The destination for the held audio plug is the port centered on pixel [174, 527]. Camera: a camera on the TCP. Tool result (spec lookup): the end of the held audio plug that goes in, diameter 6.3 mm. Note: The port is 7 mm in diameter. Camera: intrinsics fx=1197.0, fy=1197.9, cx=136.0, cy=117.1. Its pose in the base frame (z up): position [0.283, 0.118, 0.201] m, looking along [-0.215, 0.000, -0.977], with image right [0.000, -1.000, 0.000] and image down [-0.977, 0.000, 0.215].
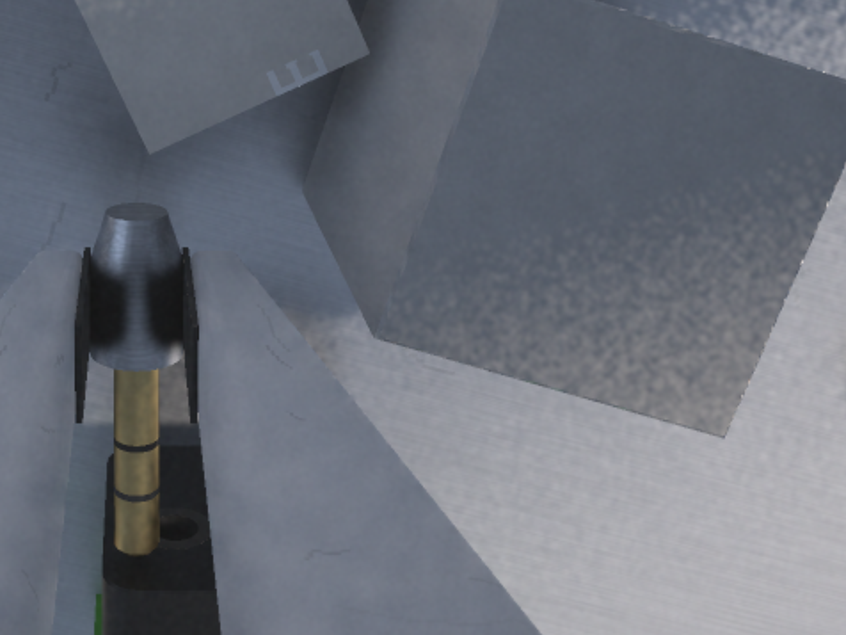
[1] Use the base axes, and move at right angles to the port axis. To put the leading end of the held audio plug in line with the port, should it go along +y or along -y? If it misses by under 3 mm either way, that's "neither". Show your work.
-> Move right ≈ 5.6 mm, along [0.00, -1.00, 0.02]
Move to the far side ≈ 7.4 mm, along [0.00, -0.02, -1.00]
y: 5.6 × -1.0 + 7.4 × -0.02 = -5.7 mm
Final answer: -y
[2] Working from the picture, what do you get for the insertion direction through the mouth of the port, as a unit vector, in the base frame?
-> [-1.00, 0.00, 0.00]
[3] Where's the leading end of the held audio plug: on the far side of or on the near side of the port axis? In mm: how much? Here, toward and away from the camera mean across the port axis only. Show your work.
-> Tip at (136, 547), port at (174, 527)
Gap along the axis ≈ 1.3 mm
Pushed straight in, it lands at (136, 555)
Its miss has a component of 28.3 px to the near side
Scale that way ≈ 3.83 px/mm
Offset = 28.3 / 3.83 = 7.4 mm
Final answer: 7.4 mm to the near side
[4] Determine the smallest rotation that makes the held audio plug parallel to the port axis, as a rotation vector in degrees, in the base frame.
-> [0, 0, 0]
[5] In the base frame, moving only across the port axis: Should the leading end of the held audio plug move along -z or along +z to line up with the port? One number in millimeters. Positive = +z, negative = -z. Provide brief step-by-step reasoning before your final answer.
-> Move right ≈ 5.6 mm, along [0.00, -1.00, 0.02]
Move to the far side ≈ 7.4 mm, along [0.00, -0.02, -1.00]
z: 5.6 × 0.02 + 7.4 × -1.0 = -7.3 mm
Final answer: -7.3
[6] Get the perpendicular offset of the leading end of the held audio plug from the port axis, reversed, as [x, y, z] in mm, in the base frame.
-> [0.0, -5.7, -7.3]
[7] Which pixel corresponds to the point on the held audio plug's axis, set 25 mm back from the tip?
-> (136, 385)
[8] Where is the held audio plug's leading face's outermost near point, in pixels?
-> (136, 556)
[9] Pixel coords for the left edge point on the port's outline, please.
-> (151, 527)
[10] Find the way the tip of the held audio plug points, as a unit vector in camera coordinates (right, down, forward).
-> [0.00, 0.98, 0.21]
